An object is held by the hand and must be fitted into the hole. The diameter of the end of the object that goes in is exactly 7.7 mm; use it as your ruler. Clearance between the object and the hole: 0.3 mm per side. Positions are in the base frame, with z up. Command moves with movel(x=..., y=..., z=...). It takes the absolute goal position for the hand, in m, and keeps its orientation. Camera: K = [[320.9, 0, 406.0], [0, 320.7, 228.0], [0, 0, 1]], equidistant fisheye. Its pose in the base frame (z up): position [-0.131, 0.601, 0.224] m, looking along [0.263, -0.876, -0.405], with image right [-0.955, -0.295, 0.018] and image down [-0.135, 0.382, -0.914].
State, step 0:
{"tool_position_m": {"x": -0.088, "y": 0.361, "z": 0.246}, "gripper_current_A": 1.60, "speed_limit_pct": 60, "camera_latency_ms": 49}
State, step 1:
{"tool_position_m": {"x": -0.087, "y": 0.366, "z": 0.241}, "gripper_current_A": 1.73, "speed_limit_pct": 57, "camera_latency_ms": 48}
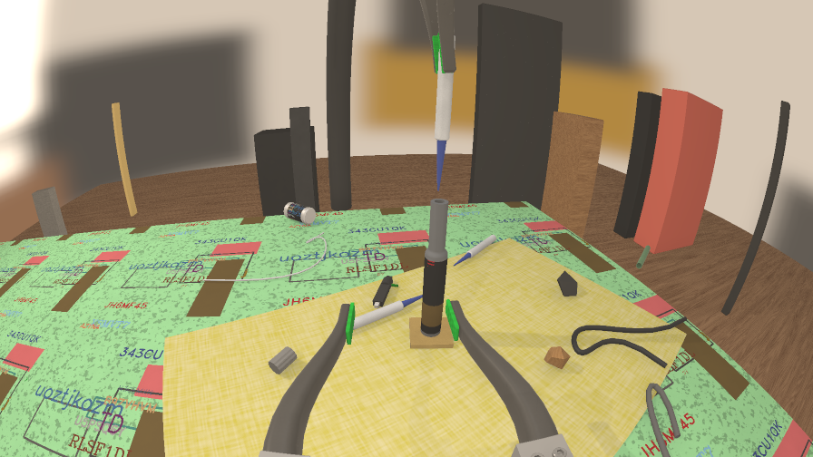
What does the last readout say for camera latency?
48 ms

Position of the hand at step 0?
{"x": -0.088, "y": 0.361, "z": 0.246}

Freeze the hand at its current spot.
movel(x=-0.087, y=0.366, z=0.241)
